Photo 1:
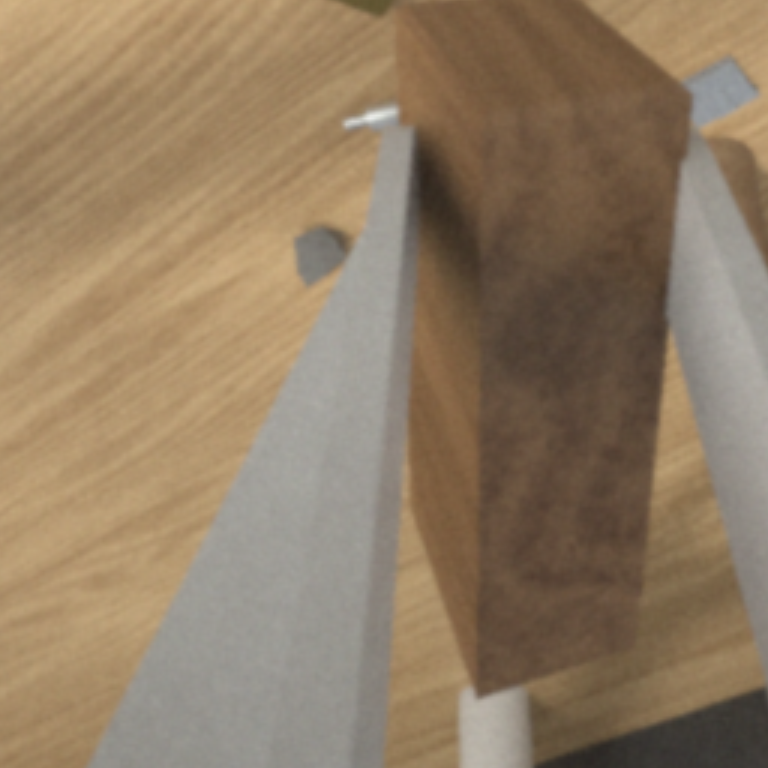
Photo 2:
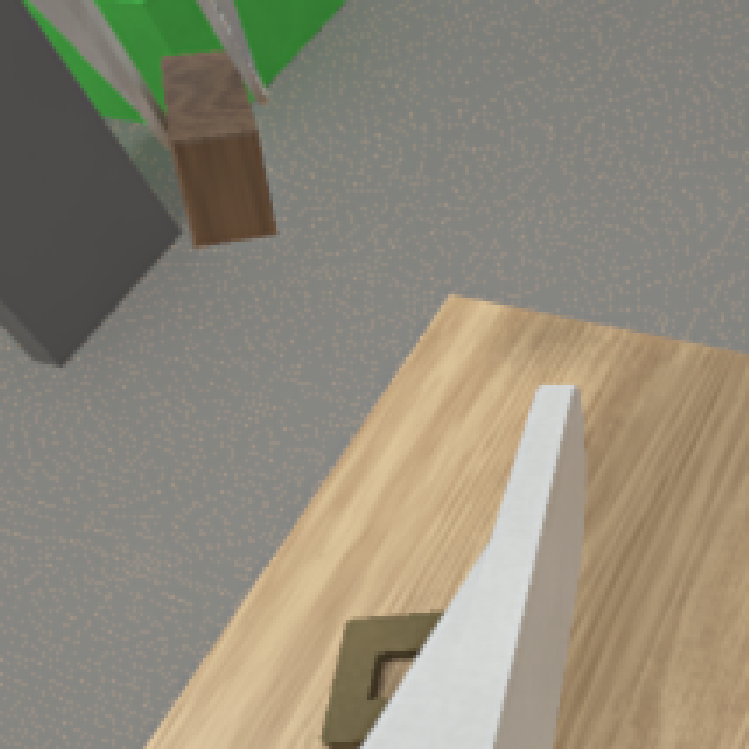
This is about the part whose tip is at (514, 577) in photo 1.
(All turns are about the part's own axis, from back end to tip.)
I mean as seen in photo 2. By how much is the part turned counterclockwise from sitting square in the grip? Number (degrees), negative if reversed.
-18
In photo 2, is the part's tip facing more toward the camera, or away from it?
Toward
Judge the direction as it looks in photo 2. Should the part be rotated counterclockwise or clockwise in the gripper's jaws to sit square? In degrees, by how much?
Counterclockwise, 18°
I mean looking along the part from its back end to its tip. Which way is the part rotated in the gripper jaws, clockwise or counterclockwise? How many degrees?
Counterclockwise, 18°
